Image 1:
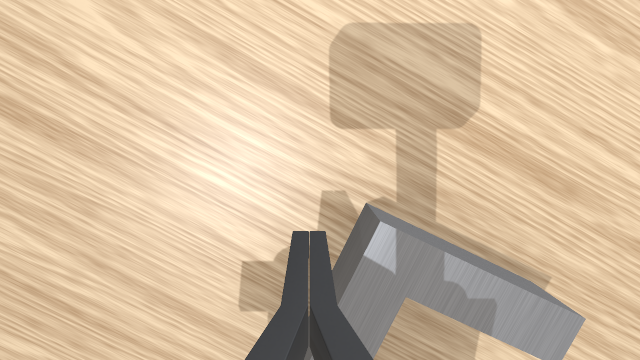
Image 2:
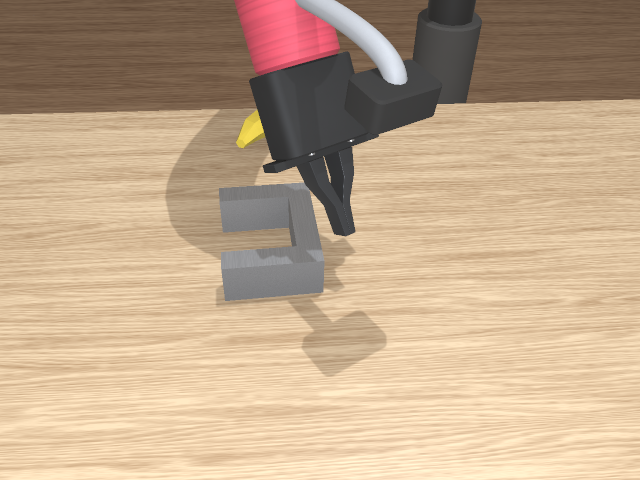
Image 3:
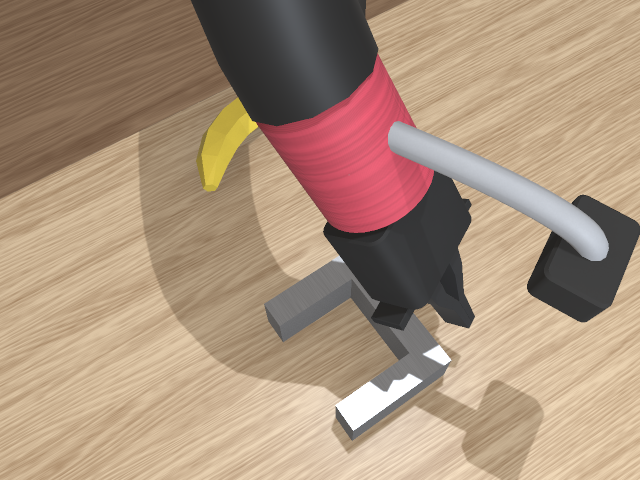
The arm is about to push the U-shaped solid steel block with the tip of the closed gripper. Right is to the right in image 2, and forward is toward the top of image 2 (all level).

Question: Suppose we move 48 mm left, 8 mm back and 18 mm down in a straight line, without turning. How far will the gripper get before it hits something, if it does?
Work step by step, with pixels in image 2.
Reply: Path of the gripper's tip: (344, 233) to (281, 256)
Height above the table: 47 mm to 28 mm
After 22 mm, a finger hits the U-shaped solid steel block at (311, 242).
Answer: About 22 mm
